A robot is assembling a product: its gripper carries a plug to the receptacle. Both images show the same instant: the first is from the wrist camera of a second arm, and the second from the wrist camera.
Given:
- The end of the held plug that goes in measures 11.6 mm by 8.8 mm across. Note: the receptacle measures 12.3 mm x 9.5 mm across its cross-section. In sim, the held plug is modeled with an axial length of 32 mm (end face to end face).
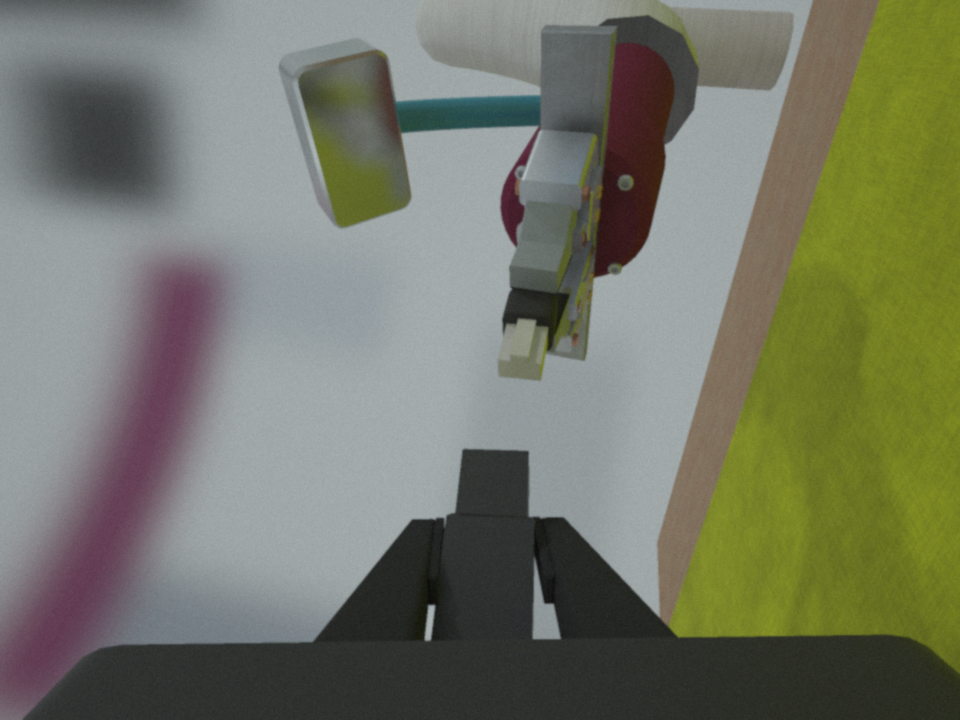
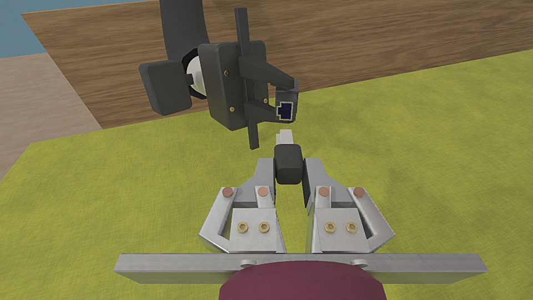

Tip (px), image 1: (519, 370)
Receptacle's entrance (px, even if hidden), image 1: (497, 464)
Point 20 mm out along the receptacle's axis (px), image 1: (501, 395)
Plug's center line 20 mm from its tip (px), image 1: (529, 322)
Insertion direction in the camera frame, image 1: [-0.09, 0.76, -0.64]
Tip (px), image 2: (285, 136)
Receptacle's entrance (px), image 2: (286, 111)
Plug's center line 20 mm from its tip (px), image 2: (287, 159)
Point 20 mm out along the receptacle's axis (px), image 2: (285, 124)
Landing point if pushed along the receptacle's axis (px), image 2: (285, 116)
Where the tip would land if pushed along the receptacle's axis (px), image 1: (514, 465)
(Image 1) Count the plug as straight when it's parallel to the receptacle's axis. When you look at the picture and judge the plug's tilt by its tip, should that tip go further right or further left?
The tip should go further right.
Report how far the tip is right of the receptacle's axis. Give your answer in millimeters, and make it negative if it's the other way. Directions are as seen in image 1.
4.1
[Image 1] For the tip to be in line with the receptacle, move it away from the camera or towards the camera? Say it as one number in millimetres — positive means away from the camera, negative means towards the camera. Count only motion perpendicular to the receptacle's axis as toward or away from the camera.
0.1
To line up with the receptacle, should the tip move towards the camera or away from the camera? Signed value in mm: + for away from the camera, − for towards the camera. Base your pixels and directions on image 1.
0.1
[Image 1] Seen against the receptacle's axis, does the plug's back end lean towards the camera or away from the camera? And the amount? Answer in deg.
5 deg away
